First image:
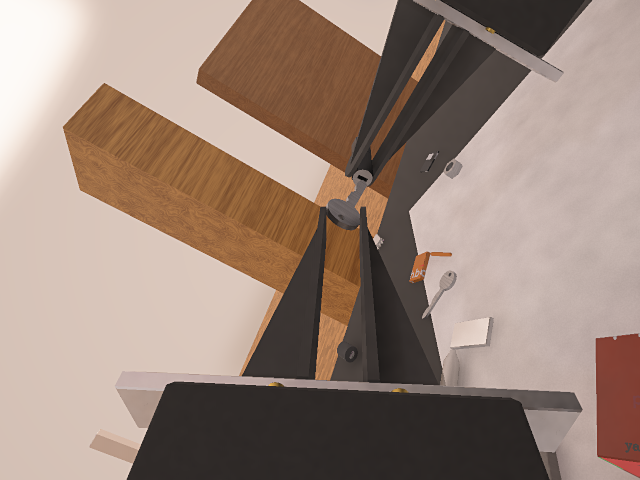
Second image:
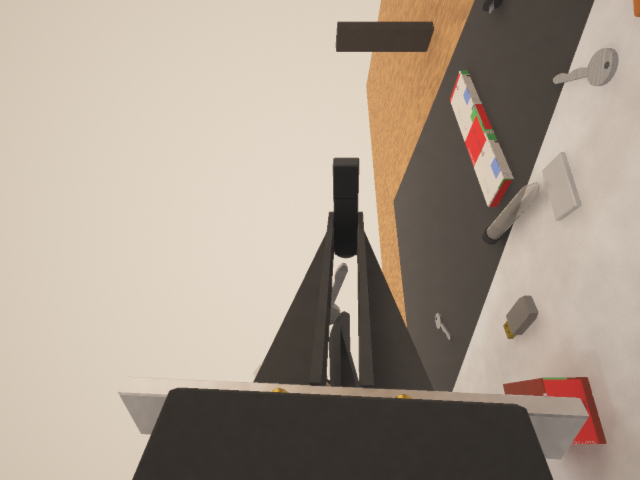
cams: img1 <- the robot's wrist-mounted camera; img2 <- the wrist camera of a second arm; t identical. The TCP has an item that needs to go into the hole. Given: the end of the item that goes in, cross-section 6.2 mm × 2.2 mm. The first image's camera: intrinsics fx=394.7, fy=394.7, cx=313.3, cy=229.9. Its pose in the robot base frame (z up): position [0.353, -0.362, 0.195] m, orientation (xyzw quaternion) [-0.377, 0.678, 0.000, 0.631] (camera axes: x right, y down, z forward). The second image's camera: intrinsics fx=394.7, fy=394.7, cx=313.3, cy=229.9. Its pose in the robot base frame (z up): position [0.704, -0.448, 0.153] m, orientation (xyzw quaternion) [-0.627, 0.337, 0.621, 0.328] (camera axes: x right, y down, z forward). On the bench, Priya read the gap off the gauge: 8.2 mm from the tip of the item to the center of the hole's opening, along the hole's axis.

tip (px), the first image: (363, 182)
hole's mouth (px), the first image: (362, 178)
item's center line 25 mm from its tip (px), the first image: (352, 199)
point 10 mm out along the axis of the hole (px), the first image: (362, 186)
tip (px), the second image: (344, 264)
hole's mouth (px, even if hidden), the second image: (345, 250)
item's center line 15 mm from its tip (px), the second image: (336, 282)
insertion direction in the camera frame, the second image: [-0.05, -0.79, -0.62]
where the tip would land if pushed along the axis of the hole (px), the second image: (344, 252)
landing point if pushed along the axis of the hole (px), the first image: (362, 175)
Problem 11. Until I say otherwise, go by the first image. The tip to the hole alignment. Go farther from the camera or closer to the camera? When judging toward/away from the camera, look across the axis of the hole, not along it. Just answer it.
farther
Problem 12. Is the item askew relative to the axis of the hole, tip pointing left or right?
right
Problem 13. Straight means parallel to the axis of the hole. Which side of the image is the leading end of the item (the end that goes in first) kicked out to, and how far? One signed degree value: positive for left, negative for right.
-14°
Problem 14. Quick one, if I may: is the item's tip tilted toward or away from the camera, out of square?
Away
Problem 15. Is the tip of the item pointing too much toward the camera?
No
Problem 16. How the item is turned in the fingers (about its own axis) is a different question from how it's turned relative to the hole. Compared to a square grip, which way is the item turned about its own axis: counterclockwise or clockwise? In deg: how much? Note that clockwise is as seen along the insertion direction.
30° clockwise
